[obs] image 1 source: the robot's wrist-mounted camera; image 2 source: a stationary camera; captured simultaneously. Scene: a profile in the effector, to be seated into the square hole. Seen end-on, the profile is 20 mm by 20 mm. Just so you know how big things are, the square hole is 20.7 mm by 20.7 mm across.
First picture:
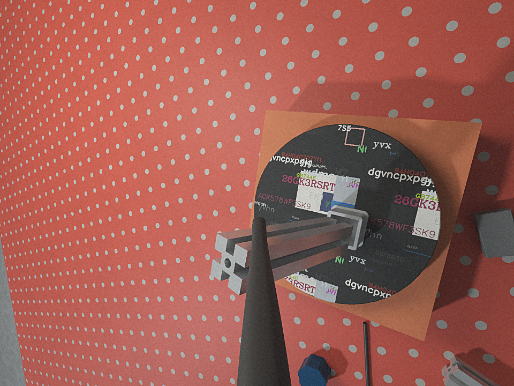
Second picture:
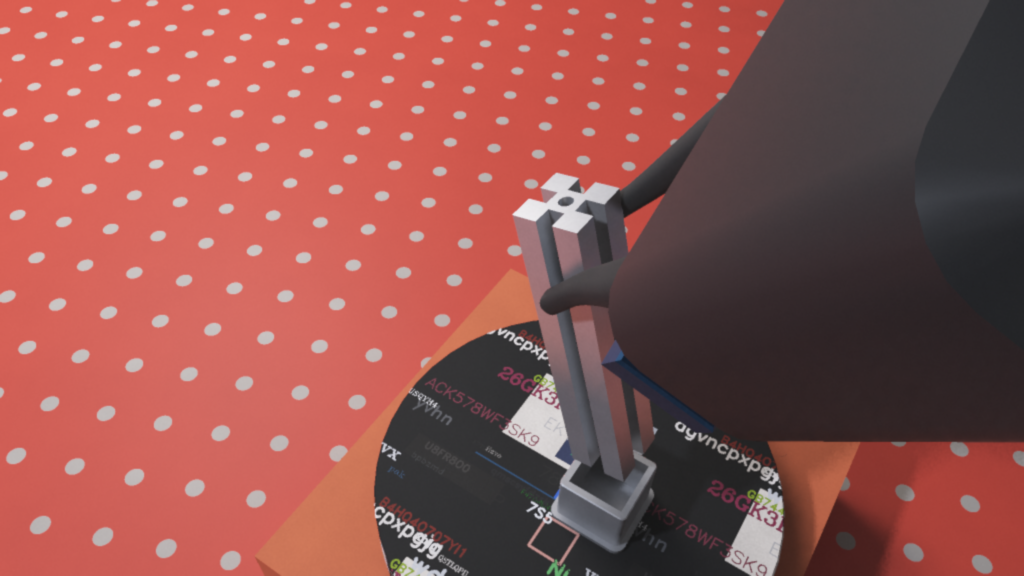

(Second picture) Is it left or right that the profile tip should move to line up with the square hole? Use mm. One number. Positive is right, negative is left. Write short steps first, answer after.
Tip at (613, 448), square hole at (609, 473)
Gap along the axis ≈ 17.1 mm
Pushed straight in, it lands at (608, 473)
Its miss has a component of 1.0 px left
Scale that way ≈ 2.88 px/mm
Offset = 1.0 / 2.88 = 0.3 mm
=> +0.3
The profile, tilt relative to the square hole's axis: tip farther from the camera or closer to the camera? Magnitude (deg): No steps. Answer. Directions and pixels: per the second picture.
Closer, 5 deg
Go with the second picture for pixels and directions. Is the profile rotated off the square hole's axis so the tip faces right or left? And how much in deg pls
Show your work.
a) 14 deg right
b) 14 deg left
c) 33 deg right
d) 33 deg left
Tip at (613, 448)
50 mm back along its center line: (593, 344)
If it were straight, that would be at (633, 360)
The difference has a component of 42.5 px left
At about 3.43 px/mm, that's 42.5 / 3.43 = 12.4 mm
Its rear end leans asin(12.4 / 50) = 14° that way, so its tip points right
=> a
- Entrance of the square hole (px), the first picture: (341, 230)
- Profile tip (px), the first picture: (336, 234)
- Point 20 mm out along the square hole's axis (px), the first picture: (336, 235)
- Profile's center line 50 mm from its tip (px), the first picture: (296, 244)
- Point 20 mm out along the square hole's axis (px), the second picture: (615, 444)
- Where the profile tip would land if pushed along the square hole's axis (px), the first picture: (341, 230)
